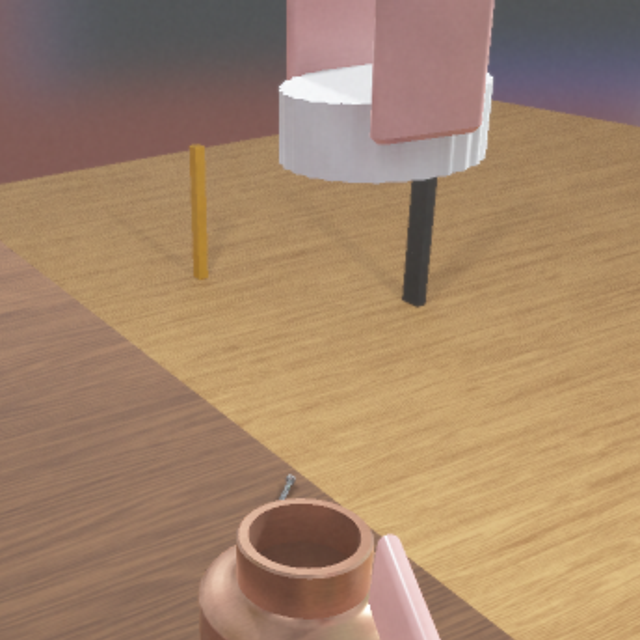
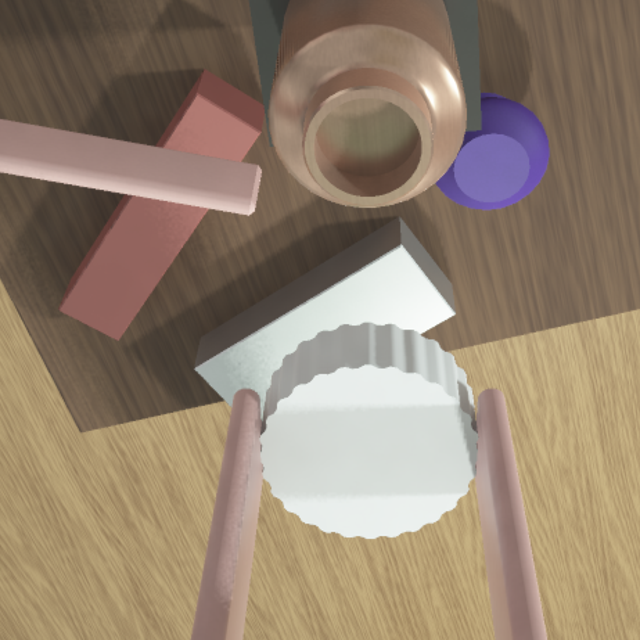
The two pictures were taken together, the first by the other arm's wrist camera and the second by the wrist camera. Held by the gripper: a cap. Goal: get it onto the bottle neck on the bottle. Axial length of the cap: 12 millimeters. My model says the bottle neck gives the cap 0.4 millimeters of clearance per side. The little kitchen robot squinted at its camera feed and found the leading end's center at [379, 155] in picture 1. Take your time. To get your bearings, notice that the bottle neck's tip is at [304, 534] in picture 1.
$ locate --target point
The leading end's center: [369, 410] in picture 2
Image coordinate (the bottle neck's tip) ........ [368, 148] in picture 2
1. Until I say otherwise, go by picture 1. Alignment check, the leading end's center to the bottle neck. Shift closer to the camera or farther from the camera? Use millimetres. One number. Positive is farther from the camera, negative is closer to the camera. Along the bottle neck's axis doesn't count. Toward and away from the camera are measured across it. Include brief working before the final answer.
Picture 1: leading end at [379, 155], bottle neck at [304, 534]
Picture 2: leading end at [369, 410], bottle neck at [368, 148]
Let g be the gap along the axis, d the offset away from picture 1's camera, and s the offset to the right in picture 1
s ≈ 10.3 mm
In picture 1 it looks 63.8 mm out along the axis: 0.82 g + 0.58 d - 0.02 s = 63.8
In picture 2 it looks -0.4 mm across the axis (right is positive): 0.92 d - 0.4 s = -0.4
Solving: g = 75.2 mm, d = 4.0 mm
Answer: -4.0
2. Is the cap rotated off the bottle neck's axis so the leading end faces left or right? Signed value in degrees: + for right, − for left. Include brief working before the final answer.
Leading end at [379, 155]
10 mm back along its center line: [382, 92]
If it were straight, that would be at [383, 92]
The difference has a component of 1.2 px left
At about 6.34 px/mm, that's 1.2 / 6.34 = 0.2 mm
Its back end leans asin(0.2 / 10) = 1° that way, so its leading end points right
Answer: 1
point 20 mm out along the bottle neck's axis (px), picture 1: [306, 450]
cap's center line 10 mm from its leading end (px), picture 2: [369, 449]
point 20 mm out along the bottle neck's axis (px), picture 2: [368, 191]
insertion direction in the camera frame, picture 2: [-0.01, -0.53, 0.85]
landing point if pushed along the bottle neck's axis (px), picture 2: [366, 195]
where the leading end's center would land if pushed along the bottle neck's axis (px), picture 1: [355, 526]
